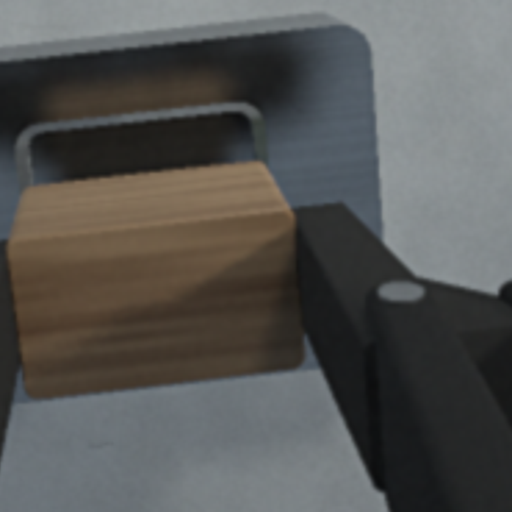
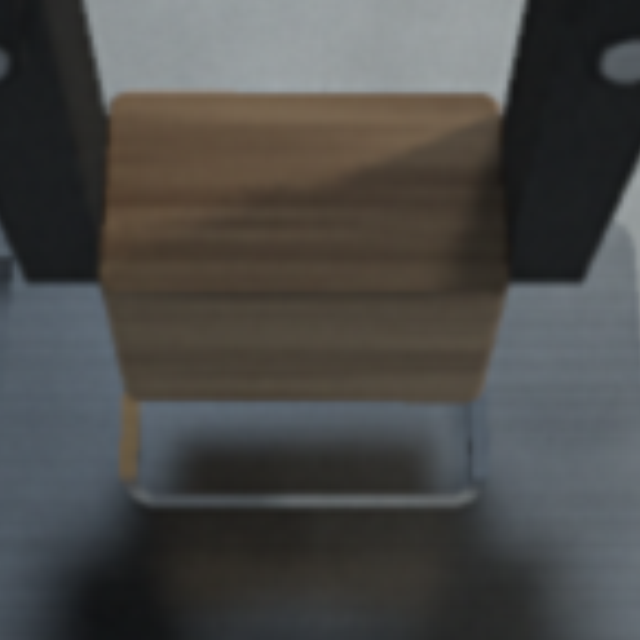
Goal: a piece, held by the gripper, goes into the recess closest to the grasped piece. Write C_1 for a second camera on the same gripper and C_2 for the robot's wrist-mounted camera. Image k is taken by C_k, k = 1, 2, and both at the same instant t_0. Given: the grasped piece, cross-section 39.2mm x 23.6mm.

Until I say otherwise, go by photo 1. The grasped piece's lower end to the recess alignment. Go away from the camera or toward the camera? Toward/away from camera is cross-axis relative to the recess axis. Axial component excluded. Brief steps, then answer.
Photo 1: leading end at [150, 244], recess at [146, 193]
Photo 2: leading end at [303, 308], recess at [304, 394]
Let g be the gap along the axis, d the offset away from photo 1's camera, and s the offset to the right in photo 1
s ≈ -0.1 mm
In photo 1 it looks 8.1 mm out along the axis: 0.31 g + 0.95 d = 8.1
In photo 2 it looks 9.5 mm out along the axis: 0.46 g - 0.89 d = 9.5
Solving: g = 22.8 mm, d = 1.1 mm
Answer: Toward
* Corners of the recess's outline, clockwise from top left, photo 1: [23, 136], [253, 111], [265, 248], [41, 273]
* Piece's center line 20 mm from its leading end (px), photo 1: [157, 297]
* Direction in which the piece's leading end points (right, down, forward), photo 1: [-0.04, -0.17, 0.99]
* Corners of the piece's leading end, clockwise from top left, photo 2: [135, 220], [471, 221], [480, 401], [126, 400]
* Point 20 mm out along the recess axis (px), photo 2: [304, 314]
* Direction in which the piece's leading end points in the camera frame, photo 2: [-0.01, 0.36, 0.93]
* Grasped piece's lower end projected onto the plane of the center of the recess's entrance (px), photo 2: [303, 402]
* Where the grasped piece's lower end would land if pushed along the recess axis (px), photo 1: [145, 198]

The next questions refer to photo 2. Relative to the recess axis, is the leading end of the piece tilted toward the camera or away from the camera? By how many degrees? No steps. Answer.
0 degrees
